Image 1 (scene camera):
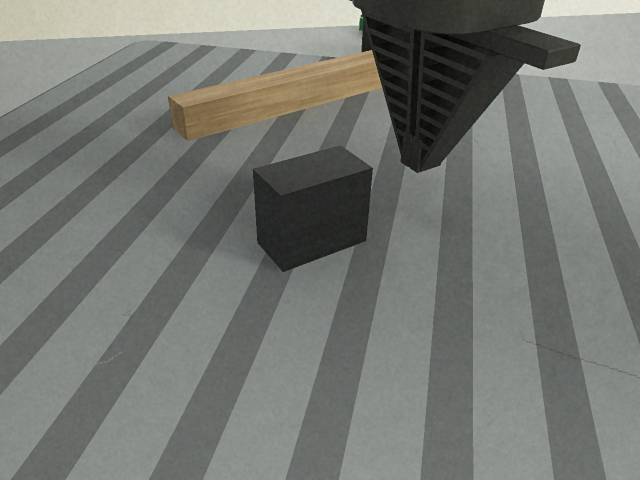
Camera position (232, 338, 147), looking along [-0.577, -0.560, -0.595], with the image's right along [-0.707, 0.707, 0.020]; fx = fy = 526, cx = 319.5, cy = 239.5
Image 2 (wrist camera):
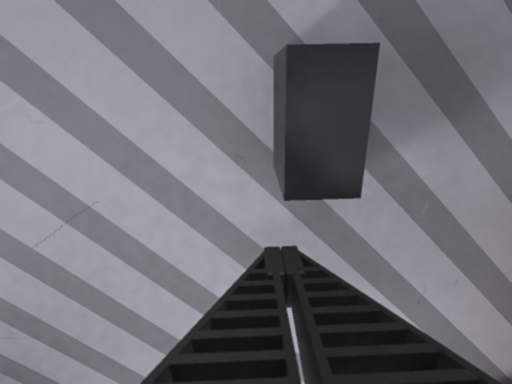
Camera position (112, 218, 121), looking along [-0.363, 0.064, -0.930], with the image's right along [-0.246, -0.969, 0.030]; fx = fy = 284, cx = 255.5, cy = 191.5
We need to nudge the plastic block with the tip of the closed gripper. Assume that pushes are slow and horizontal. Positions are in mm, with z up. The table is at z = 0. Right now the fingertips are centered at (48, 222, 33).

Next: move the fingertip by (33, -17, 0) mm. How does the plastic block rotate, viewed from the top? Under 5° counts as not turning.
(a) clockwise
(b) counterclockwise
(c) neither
c

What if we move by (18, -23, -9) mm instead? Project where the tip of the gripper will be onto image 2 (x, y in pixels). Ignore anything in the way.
(328, 195)

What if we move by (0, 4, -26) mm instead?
(265, 230)

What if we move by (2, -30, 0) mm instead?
(361, 239)
